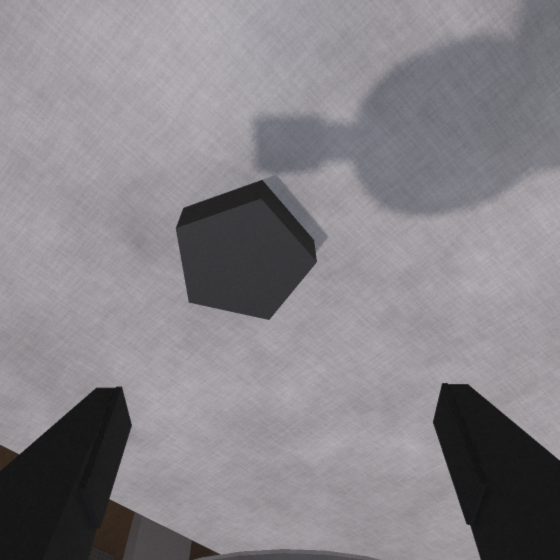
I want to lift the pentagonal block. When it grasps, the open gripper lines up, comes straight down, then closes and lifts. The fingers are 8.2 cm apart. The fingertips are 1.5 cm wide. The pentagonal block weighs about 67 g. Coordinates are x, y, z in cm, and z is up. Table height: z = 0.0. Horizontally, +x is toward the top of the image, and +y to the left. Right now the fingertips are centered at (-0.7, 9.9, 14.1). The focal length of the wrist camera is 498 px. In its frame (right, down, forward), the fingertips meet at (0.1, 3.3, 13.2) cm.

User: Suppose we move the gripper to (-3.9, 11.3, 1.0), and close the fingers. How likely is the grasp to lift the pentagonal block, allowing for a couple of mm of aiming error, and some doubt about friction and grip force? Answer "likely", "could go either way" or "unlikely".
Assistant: likely

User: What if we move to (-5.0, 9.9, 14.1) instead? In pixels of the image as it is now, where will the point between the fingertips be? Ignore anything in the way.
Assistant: (281, 499)

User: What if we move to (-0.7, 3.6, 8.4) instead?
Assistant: (453, 283)

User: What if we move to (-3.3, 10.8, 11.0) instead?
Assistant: (253, 389)

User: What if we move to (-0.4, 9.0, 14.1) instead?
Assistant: (315, 395)
